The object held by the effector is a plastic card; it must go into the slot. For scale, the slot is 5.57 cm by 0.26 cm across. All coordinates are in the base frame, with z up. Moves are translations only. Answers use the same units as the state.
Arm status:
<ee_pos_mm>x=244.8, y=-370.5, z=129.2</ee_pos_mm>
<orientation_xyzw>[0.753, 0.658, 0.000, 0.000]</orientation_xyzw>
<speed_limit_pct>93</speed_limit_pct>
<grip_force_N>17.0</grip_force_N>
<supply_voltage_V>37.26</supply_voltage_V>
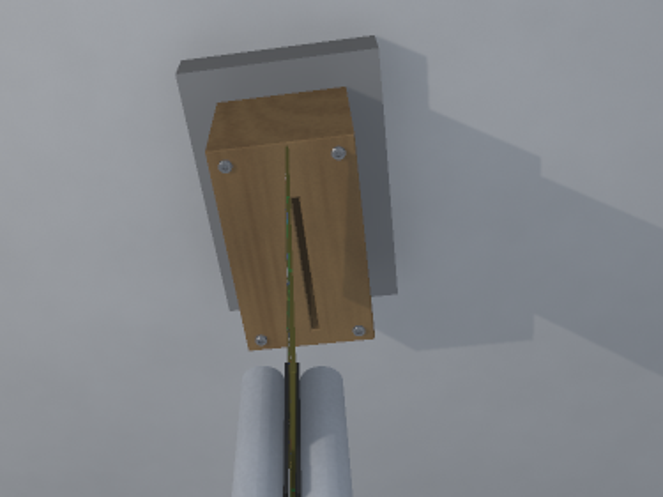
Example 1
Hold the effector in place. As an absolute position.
x=244.8, y=-370.5, z=129.2
